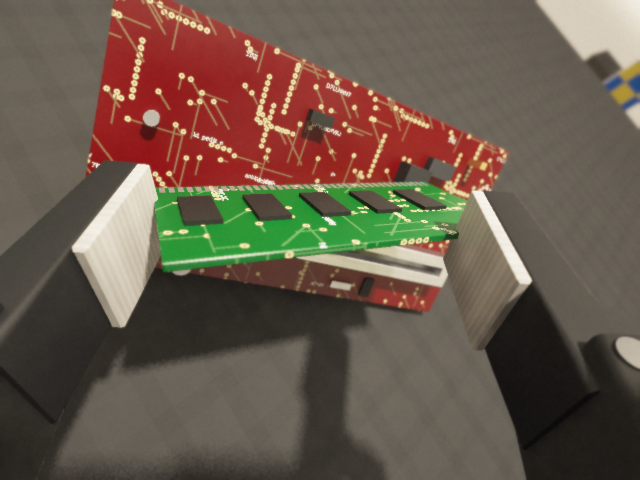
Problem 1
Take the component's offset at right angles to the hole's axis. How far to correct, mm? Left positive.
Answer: -16.1 mm
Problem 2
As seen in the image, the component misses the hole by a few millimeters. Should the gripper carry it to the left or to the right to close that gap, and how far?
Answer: To the right, 16.1 mm
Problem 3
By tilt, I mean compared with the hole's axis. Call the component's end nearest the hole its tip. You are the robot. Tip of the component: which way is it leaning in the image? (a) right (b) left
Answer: b
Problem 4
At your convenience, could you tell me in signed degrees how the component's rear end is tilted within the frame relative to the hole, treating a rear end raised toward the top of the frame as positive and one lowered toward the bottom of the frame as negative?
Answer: -3°
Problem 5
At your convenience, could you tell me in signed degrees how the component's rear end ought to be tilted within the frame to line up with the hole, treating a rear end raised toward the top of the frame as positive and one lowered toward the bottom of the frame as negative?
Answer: +3°
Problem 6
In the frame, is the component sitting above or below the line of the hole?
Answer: Above
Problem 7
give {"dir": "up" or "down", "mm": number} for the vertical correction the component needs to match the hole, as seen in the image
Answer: {"dir": "down", "mm": 26.9}
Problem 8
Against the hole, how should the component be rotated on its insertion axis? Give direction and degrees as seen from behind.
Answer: Clockwise 15°
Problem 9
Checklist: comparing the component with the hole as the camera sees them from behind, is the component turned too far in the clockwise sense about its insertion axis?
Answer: No
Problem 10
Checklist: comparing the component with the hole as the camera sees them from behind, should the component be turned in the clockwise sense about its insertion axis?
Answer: Yes
